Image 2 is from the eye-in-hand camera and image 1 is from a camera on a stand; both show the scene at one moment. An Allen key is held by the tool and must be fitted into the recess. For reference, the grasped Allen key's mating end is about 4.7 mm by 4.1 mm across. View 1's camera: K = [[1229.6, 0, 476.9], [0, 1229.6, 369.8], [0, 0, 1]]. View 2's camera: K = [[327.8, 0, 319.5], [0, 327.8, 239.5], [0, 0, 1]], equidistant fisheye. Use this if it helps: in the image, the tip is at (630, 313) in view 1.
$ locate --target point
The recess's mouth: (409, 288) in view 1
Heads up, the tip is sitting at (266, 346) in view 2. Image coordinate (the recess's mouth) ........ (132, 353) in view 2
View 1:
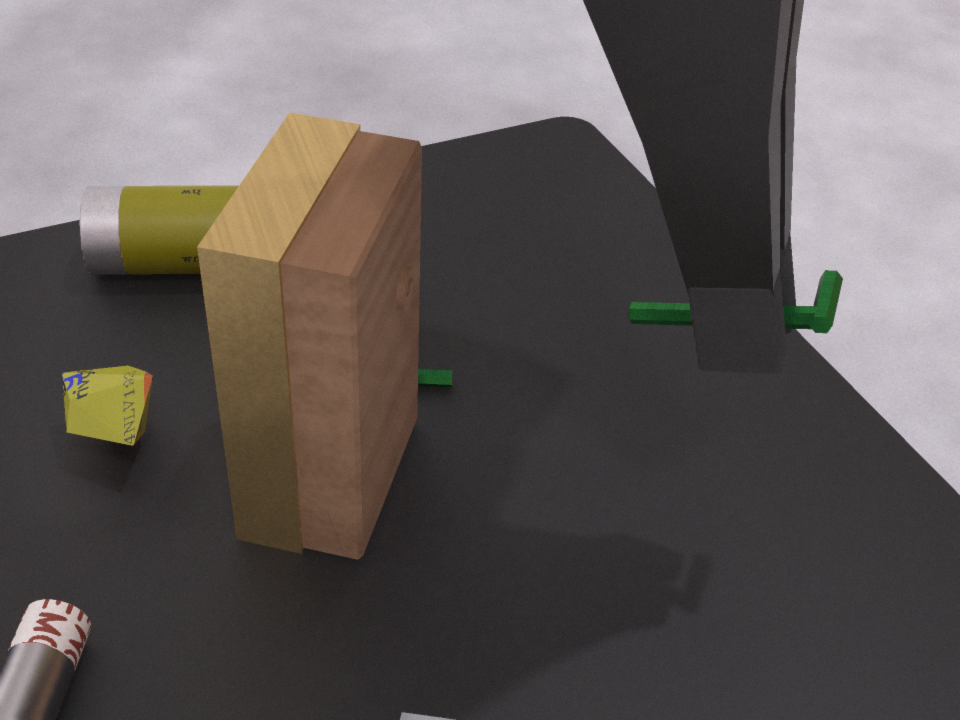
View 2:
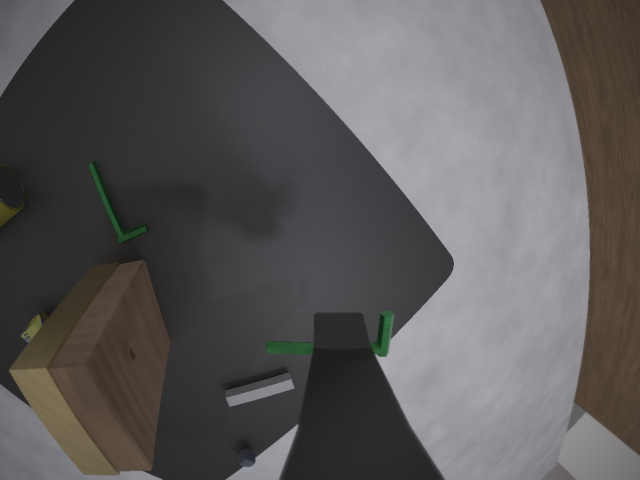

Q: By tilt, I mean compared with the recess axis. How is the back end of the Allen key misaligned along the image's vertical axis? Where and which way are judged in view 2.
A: Tilted down
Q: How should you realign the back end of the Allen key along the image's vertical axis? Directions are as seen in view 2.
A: Tilt it up
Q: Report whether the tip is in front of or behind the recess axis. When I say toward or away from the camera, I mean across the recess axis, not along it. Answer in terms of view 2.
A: in front
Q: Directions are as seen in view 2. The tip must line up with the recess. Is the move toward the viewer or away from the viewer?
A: away
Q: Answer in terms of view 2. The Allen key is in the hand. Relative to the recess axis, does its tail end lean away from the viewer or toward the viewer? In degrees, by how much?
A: toward, 10 deg
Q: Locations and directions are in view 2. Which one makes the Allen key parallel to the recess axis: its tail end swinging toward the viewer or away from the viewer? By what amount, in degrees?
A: away, 10 deg
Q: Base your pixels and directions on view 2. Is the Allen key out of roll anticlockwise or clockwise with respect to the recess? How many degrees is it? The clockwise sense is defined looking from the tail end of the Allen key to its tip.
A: clockwise, 1 deg
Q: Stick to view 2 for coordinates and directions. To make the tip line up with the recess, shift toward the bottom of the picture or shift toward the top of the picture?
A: up
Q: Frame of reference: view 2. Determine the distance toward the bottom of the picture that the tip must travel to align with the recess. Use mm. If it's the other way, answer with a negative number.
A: -5.6
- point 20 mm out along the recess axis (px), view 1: (496, 304)
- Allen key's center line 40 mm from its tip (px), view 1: (822, 318)
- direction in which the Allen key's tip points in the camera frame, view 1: [-0.92, -0.04, 0.40]
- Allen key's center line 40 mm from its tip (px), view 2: (382, 348)
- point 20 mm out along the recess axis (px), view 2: (182, 345)
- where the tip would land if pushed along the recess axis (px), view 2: (131, 368)
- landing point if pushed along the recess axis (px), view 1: (407, 271)
